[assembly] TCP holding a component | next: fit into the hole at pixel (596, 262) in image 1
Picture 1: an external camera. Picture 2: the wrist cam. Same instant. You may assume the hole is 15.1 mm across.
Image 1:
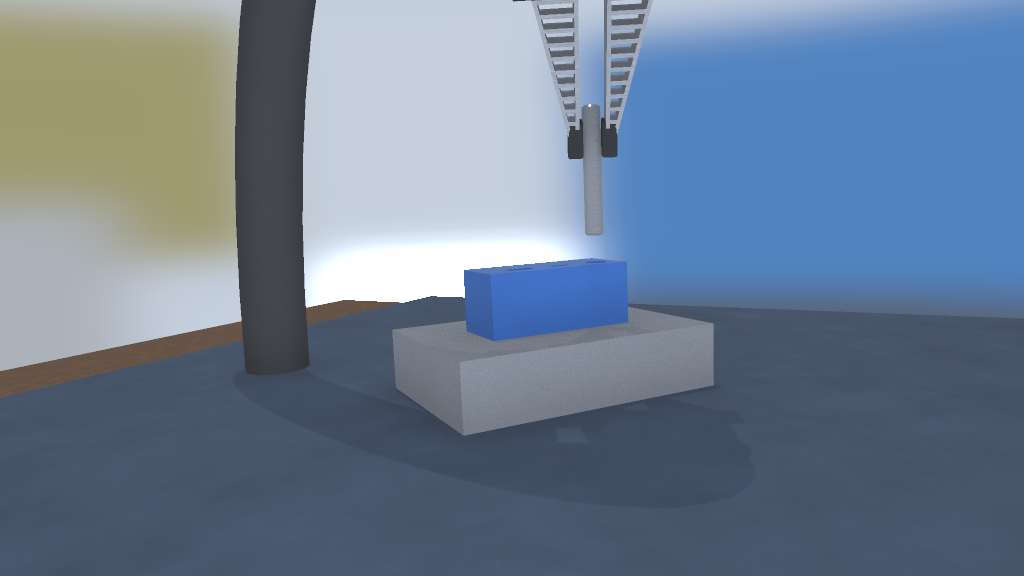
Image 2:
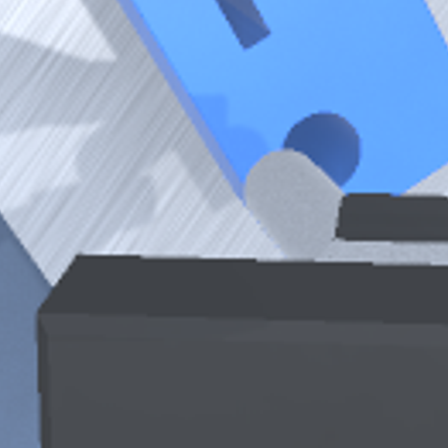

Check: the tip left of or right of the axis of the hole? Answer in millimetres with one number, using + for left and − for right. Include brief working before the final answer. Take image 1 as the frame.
Tip at (594, 235), hole at (596, 262)
Gap along the axis ≈ 19.7 mm
Pushed straight in, it lands at (595, 263)
Its miss has a component of 1.2 px left
Scale that way ≈ 1.45 px/mm
Offset = 1.2 / 1.45 = 0.8 mm
Final answer: 0.8

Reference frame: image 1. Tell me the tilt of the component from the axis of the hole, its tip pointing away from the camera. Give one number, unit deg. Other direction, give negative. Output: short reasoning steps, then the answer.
If it were straight, the component would be seen about 87° from end-on
It's seen about 87° from end-on
Its back end leans 87 - 87 = 0°
Final answer: 0

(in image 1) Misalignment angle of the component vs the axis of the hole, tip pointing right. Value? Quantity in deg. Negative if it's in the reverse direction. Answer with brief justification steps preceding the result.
Tip at (594, 235)
50 mm back along its center line: (592, 160)
If it were straight, that would be at (592, 160)
The difference has a component of 0.0 px right
At about 1.5 px/mm, that's 0.0 / 1.5 = 0.0 mm
Its back end leans asin(0.0 / 50) = 0° that way
Final answer: 0

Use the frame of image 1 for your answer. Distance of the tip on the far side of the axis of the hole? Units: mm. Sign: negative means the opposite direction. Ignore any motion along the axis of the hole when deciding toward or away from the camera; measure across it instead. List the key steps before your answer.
Image 1: tip at (594, 235), hole at (596, 262)
Image 2: tip at (279, 185), hole at (321, 153)
Let g be the gap along the axis, d the offset away from image 1's camera, and s the offset to the right in image 1
s ≈ -0.8 mm
In image 1 it looks 18.3 mm out along the axis: 1.0 g + 0.09 d = 18.3
In image 2 it looks 8.1 mm across the axis (down is positive): -0.65 d + 0.76 s = 8.1
Solving: g = 19.5 mm, d = -13.4 mm
Final answer: -13.4
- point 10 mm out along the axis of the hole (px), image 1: (596, 247)
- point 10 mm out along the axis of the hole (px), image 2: (339, 170)
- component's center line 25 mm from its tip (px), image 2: (328, 238)
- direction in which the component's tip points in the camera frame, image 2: [-0.37, -0.22, 0.90]
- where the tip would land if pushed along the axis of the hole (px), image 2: (248, 150)

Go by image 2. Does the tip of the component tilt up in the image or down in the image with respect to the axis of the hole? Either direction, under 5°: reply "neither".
neither
